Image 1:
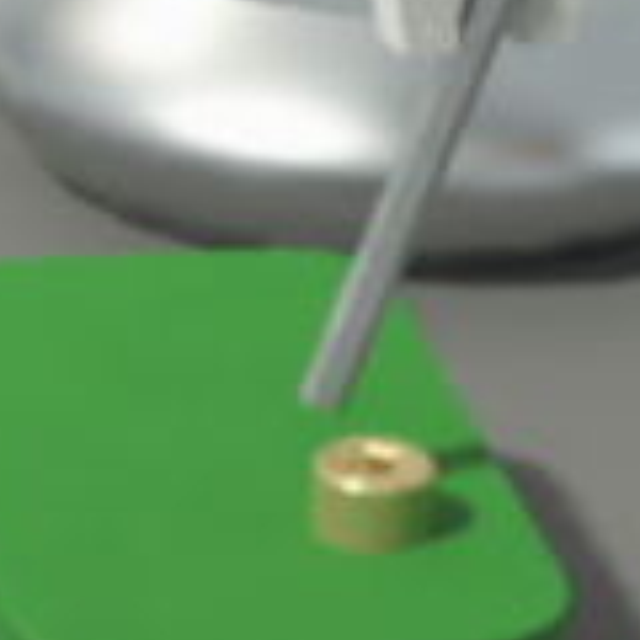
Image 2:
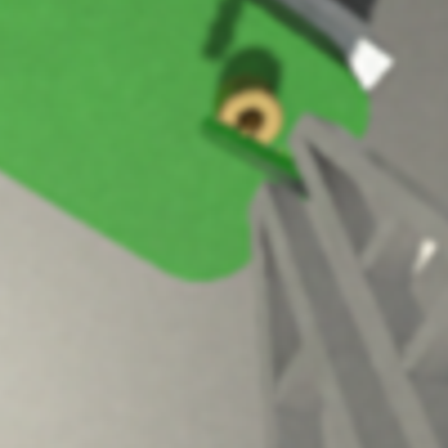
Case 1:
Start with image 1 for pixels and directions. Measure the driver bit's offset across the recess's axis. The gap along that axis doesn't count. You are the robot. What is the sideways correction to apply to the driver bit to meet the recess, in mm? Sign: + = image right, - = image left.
+3.8 mm
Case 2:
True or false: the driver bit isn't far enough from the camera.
False
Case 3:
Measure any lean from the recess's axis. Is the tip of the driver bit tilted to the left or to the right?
The tip is tilted to the left.
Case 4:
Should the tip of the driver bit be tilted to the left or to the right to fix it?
The tip should be tilted to the right.
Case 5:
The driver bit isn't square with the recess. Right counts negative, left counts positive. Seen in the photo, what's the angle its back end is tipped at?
-18°
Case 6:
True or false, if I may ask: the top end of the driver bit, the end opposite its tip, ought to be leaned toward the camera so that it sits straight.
True
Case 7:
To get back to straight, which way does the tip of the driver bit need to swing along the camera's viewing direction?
Away from the camera
